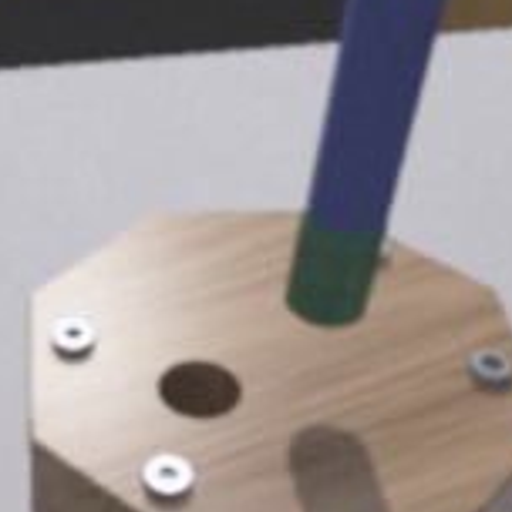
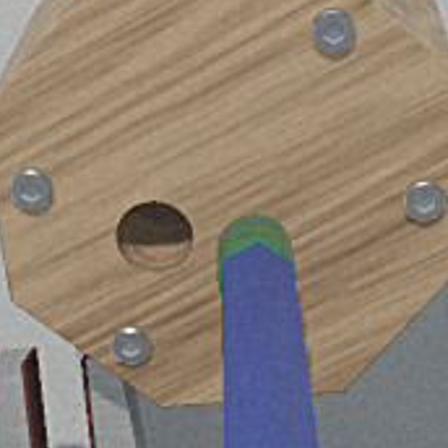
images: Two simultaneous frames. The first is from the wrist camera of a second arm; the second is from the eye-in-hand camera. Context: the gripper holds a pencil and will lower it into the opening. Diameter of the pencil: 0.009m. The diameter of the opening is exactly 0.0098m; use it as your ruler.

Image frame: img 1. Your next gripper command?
Tilt the pencil's rear end 6.1° towards the camera, pivoting on its leading end. Shift the pencil 12.0 mm left and 4.8 mm towards the camera. Then slide it straight in.
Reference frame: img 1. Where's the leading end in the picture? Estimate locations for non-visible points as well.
(323, 310)
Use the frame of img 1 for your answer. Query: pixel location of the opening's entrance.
(199, 389)
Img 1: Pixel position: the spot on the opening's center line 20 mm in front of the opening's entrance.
(216, 251)
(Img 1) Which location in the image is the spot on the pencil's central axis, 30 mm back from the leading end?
(384, 47)
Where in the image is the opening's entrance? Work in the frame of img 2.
(154, 237)
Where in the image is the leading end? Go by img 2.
(254, 248)
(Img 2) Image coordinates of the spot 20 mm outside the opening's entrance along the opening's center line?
(143, 303)
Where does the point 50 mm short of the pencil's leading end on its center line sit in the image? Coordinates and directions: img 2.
(266, 408)
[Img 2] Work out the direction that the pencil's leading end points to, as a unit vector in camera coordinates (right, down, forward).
[-0.01, -0.34, 0.94]
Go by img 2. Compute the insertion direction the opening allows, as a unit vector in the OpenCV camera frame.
[0.02, -0.43, 0.90]
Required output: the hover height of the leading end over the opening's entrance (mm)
10.4 mm
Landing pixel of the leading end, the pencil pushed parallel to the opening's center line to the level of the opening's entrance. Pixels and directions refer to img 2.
(255, 216)
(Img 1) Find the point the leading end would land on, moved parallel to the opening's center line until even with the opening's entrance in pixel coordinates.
(308, 377)
